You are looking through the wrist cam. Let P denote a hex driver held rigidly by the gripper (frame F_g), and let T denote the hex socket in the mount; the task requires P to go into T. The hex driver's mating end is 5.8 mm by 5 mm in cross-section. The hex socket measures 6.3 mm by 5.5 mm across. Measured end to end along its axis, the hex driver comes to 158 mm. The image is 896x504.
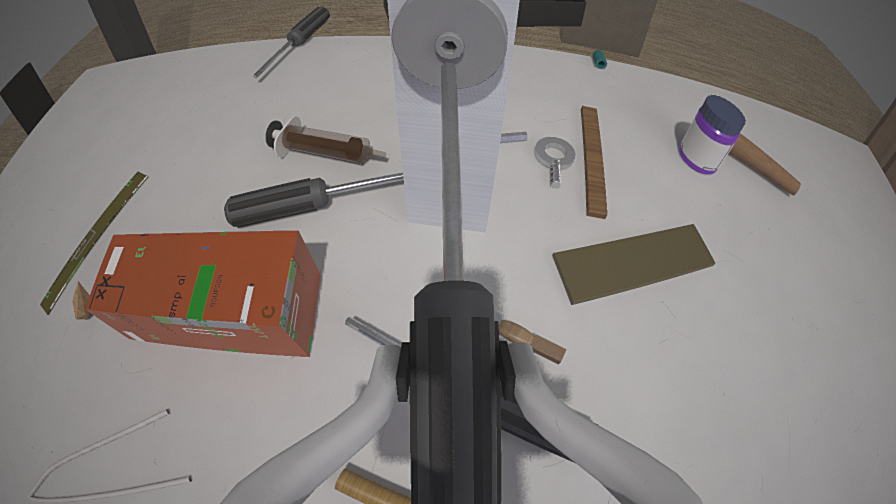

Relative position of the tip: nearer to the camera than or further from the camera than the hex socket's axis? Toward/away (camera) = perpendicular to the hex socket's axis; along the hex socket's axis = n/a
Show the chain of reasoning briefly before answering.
Tip at (448, 66), hex socket at (449, 47)
Gap along the axis ≈ 21.1 mm
Pushed straight in, it lands at (455, 40)
Its miss has a component of 8.1 px nearer to the camera
Scale that way ≈ 2.07 px/mm
Offset = 8.1 / 2.07 = 3.9 mm
So: nearer

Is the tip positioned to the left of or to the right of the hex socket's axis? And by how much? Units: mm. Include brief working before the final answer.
Tip at (448, 66), hex socket at (449, 47)
Gap along the axis ≈ 21.1 mm
Pushed straight in, it lands at (455, 40)
Its miss has a component of 4.7 px to the right
Scale that way ≈ 2.45 px/mm
Offset = 4.7 / 2.45 = 1.9 mm
So: right, 1.9 mm

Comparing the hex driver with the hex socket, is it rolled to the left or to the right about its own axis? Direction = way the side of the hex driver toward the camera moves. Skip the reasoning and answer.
right

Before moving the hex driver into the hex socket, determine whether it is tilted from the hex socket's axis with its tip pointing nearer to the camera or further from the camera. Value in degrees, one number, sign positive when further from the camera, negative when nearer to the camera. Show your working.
Tip at (448, 66)
50 mm back along its center line: (451, 188)
If it were straight, that would be at (422, 160)
The difference has a component of 25.6 px further from the camera
At about 2.32 px/mm, that's 25.6 / 2.32 = 11.0 mm
Its rear end leans asin(11.0 / 50) = 13° that way, so its tip points nearer to the camera
So: -13

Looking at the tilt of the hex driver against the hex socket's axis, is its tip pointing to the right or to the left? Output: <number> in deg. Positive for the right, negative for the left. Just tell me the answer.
-12

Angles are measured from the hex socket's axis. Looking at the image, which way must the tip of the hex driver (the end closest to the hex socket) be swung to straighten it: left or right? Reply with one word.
right
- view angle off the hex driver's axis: 47 deg
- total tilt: 18 deg
